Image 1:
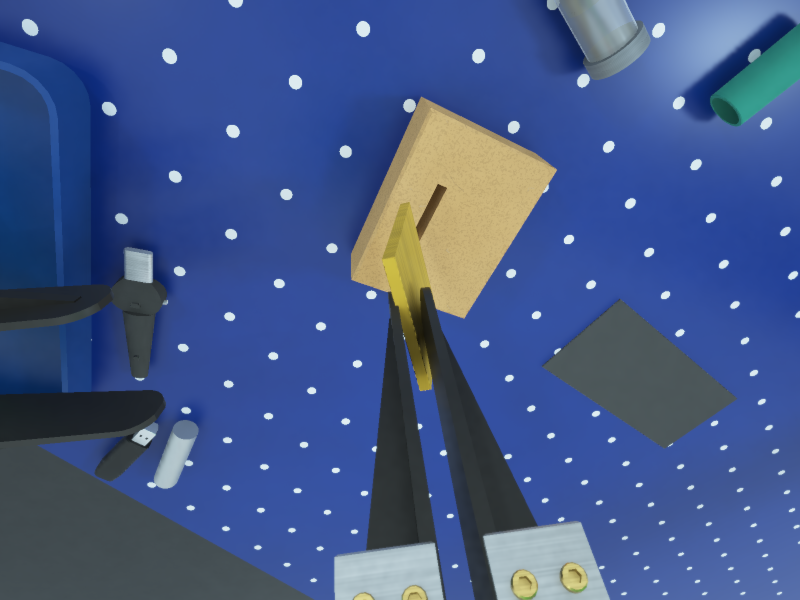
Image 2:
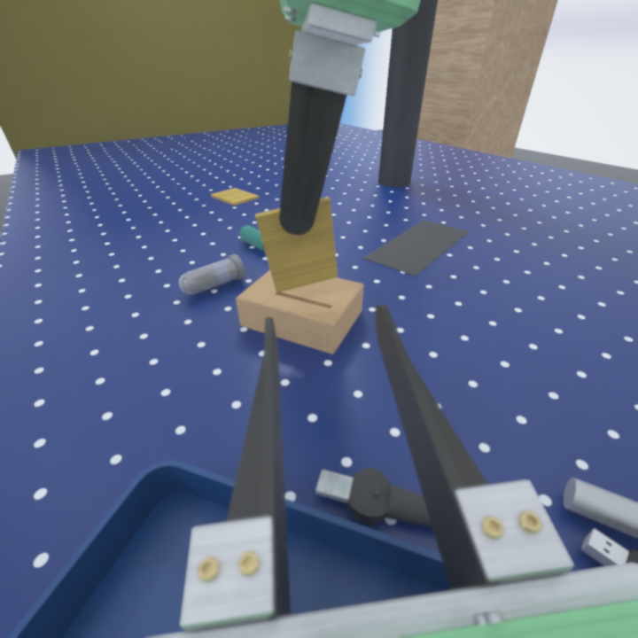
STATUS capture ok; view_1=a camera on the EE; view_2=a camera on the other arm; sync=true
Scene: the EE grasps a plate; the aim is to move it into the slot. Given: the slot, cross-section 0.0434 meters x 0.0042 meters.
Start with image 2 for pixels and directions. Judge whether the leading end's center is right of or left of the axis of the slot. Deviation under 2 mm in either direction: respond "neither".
right
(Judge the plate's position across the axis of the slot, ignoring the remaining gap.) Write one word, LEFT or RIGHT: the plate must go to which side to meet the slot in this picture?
LEFT
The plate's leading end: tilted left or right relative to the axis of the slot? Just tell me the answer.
right
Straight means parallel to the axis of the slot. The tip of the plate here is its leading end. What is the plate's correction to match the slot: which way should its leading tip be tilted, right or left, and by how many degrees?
Left, 7 degrees
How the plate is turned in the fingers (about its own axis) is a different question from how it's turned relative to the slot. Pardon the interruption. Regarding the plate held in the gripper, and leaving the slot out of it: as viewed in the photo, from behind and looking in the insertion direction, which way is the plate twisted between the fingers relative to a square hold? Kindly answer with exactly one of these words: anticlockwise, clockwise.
anticlockwise
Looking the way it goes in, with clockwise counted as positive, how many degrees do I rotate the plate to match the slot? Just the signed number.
+39
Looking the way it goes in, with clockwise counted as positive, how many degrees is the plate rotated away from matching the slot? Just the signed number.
-39
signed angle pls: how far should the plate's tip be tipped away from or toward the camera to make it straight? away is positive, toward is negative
-10°
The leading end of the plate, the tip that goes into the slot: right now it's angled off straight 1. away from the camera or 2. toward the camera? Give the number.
1
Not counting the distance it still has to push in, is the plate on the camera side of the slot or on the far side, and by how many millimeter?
On the camera side, 1.8 mm.
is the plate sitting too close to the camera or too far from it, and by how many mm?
too close to the camera, 1.8 mm
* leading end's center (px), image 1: [418, 255]
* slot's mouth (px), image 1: [418, 233]
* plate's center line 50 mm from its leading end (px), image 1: [409, 316]
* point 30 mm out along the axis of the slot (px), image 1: [429, 268]
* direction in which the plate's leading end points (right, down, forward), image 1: [0.09, -0.44, 0.89]
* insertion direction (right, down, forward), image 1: [-0.10, -0.53, 0.84]
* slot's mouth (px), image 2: [303, 299]
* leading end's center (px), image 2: [306, 283]
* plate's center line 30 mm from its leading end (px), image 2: [300, 246]
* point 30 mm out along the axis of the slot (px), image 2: [301, 261]
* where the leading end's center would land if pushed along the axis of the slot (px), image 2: [307, 301]
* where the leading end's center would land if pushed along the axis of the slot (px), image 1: [414, 240]
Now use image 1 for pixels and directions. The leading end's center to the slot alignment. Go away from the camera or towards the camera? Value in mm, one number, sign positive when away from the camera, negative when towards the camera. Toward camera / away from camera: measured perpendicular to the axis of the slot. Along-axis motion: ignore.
-2.5
